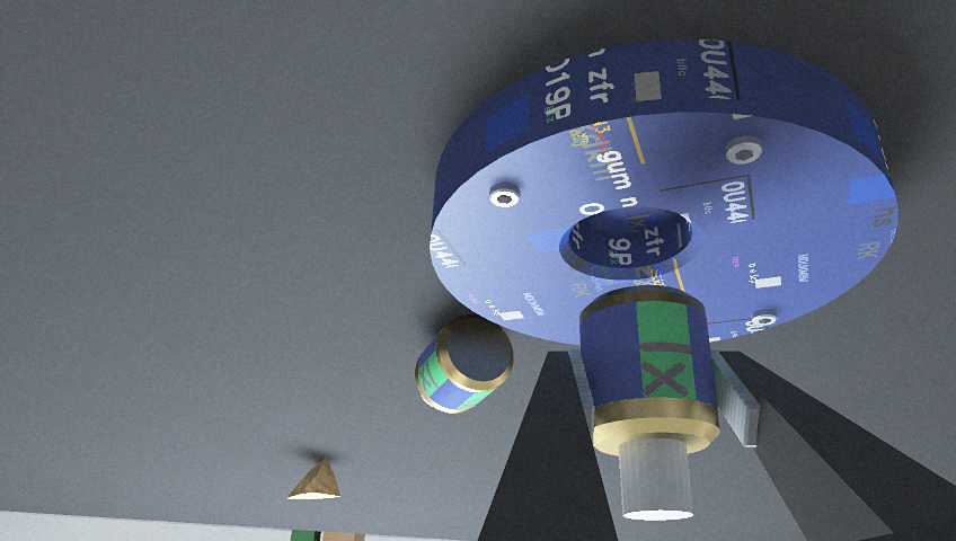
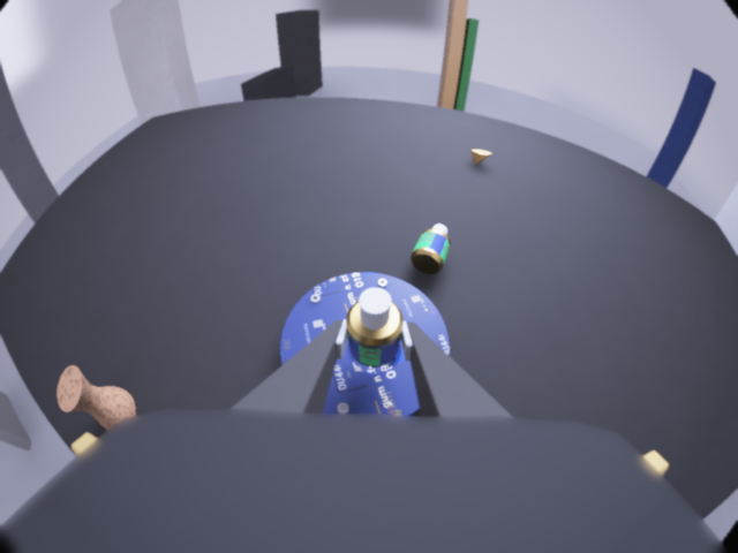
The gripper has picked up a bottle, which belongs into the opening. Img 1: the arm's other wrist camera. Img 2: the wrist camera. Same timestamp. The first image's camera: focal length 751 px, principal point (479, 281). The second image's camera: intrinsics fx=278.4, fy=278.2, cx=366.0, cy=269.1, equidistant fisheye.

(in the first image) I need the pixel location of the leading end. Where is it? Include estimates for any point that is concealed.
(640, 306)
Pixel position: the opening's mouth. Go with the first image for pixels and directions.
(630, 246)
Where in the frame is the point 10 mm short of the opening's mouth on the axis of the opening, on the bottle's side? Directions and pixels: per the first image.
(632, 288)
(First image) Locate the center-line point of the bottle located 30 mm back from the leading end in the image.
(653, 462)
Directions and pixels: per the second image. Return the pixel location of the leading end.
(374, 346)
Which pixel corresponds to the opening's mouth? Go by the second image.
(374, 350)
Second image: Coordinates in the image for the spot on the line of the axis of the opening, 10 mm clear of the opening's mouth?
(374, 343)
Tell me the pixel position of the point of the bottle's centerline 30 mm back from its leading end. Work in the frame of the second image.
(374, 313)
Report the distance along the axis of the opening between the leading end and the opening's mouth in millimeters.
16.3 mm
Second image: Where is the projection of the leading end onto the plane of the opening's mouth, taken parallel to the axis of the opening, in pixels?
(372, 357)
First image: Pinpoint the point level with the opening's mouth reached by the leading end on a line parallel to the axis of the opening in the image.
(635, 235)
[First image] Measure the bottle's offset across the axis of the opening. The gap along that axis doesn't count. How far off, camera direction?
4.4 mm too close to the camera.
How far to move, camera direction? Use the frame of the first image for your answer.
4.4 mm away from the camera.
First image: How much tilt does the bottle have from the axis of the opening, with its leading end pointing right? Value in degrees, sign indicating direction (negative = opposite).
-1
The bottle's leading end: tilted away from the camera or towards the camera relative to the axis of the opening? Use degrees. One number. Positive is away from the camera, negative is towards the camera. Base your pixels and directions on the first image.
-3
